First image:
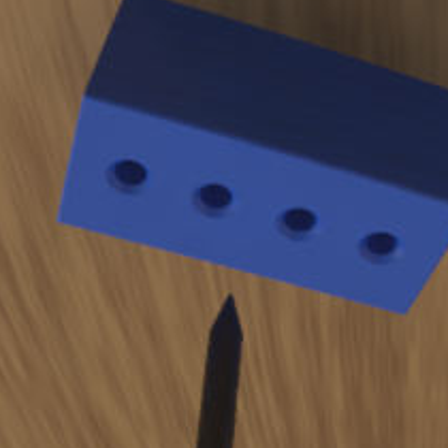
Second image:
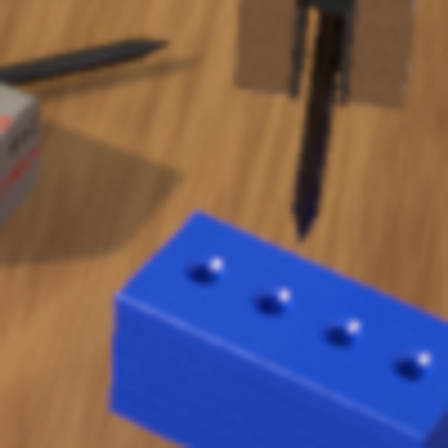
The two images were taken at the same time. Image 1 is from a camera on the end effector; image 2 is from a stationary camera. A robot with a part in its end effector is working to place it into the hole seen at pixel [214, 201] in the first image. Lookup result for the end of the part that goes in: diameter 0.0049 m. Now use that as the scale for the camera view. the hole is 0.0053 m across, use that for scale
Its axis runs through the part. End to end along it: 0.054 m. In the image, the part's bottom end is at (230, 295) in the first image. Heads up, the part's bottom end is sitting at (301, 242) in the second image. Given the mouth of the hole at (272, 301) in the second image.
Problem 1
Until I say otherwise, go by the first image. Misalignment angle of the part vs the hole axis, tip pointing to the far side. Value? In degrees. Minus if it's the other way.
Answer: 1
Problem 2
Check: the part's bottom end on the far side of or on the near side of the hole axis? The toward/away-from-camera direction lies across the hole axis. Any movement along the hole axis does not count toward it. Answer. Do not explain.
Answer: far side
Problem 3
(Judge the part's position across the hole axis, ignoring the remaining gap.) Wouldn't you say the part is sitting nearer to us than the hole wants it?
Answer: No
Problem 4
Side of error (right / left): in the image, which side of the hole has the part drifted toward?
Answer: Right
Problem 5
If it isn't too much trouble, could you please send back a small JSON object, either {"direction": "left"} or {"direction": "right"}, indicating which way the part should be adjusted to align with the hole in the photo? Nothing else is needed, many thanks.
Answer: {"direction": "left"}
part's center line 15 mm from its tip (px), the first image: (221, 378)
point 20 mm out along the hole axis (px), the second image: (278, 214)
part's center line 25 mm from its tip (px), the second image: (316, 129)
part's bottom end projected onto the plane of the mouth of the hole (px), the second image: (294, 315)
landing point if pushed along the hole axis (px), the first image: (244, 213)
